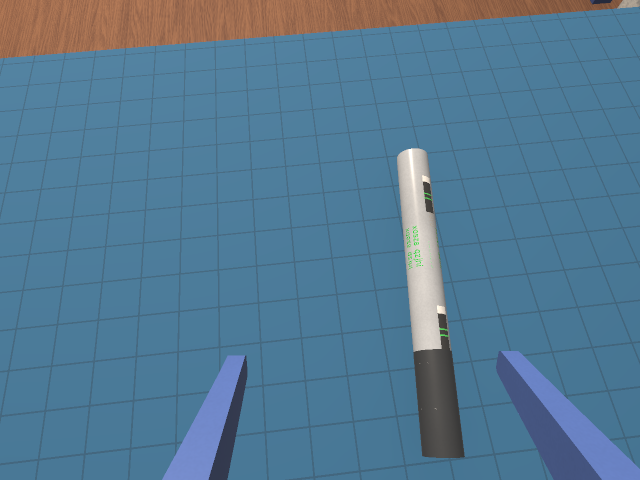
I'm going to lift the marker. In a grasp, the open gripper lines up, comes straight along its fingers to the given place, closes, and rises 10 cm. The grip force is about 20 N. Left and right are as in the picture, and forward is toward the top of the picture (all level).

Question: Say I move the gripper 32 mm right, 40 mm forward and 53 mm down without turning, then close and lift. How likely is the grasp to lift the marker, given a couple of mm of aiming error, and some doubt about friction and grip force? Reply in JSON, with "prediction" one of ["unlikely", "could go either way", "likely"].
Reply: {"prediction": "likely"}
